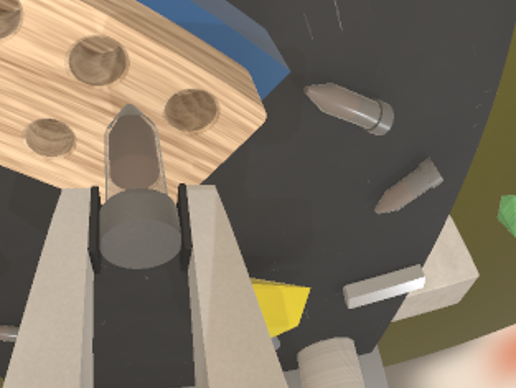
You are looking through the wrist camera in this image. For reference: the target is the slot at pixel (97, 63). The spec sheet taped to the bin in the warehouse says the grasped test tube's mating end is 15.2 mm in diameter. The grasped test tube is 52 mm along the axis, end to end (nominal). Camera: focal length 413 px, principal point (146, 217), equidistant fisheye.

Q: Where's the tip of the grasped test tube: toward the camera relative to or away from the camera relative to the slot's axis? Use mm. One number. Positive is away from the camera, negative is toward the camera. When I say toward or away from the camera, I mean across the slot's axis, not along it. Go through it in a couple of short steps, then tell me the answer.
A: Tip at (129, 108), slot at (97, 63)
Gap along the axis ≈ 1.2 mm
Pushed straight in, it lands at (129, 106)
Its miss has a component of 41.0 px away from the camera
Scale that way ≈ 2.8 px/mm
Offset = 41.0 / 2.8 = 14.6 mm
Final answer: 14.6

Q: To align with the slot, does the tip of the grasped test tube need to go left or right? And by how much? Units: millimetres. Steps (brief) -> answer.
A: Tip at (129, 108), slot at (97, 63)
Gap along the axis ≈ 1.2 mm
Pushed straight in, it lands at (129, 106)
Its miss has a component of 34.5 px right
Scale that way ≈ 3.36 px/mm
Offset = 34.5 / 3.36 = 10.3 mm
Final answer: Left, 10.3 mm

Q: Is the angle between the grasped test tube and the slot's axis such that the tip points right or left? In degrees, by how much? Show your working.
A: Tip at (129, 108)
50 mm back along its center line: (140, 239)
If it were straight, that would be at (129, 241)
The difference has a component of 10.5 px right
At about 4.48 px/mm, that's 10.5 / 4.48 = 2.3 mm
Its back end leans asin(2.3 / 50) = 3° that way, so its tip points left
Final answer: Left, 3 degrees

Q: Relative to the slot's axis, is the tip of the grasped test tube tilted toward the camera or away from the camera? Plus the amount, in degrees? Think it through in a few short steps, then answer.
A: If it were straight, the grasped test tube would be seen about 36° from end-on
It's seen about 35° from end-on
Its back end leans 36 - 35 = 1° toward the camera, so its tip points away from the camera
Final answer: Away, 1 degree
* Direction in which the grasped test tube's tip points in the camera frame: [-0.08, -0.76, 0.64]
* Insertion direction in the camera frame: [-0.03, -0.77, 0.63]
